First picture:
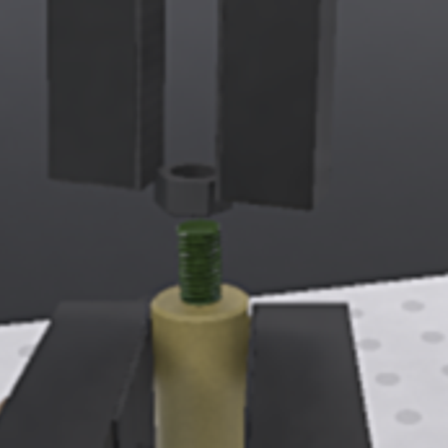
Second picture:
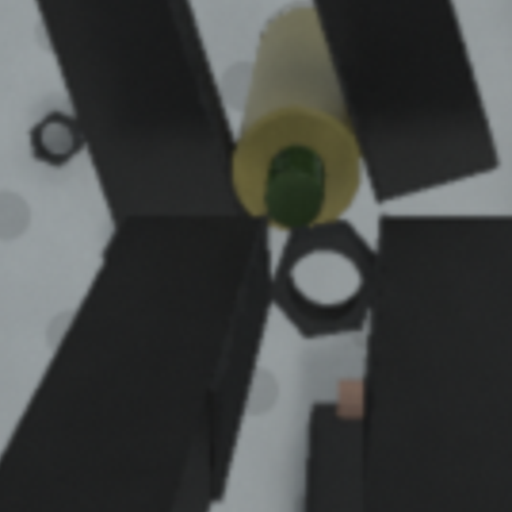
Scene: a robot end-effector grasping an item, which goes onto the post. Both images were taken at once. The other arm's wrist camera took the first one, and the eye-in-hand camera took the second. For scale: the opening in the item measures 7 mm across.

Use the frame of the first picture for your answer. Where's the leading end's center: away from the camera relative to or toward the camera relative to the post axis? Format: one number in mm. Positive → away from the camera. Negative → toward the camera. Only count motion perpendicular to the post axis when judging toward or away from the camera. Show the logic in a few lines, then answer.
The first picture: leading end at x=193, y=206, post at x=198, y=225
The second picture: leading end at x=327, y=269, post at x=294, y=200
Let g be the gap along the axis, d the offset away from the first picture's camera, and s the offset to the right in the first picture
s ≈ -0.6 mm
In the first picture it looks 2.7 mm out along the axis: 0.95 g + 0.31 d = 2.7
In the second picture it looks 6.3 mm out along the axis: 0.29 g + 0.85 d + 0.43 s = 6.3
Solving: g = 0.4 mm, d = 7.6 mm
=> +7.6
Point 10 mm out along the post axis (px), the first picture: x=196, y=153
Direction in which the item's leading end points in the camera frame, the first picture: [-0.03, 0.97, 0.23]
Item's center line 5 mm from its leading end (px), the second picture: x=324, y=286
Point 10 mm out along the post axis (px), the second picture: x=290, y=232
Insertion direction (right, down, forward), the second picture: [-0.02, -0.15, 0.99]
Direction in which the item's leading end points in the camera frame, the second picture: [0.02, -0.15, 0.99]
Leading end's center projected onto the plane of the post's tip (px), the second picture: x=327, y=268
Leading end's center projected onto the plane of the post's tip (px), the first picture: x=193, y=209
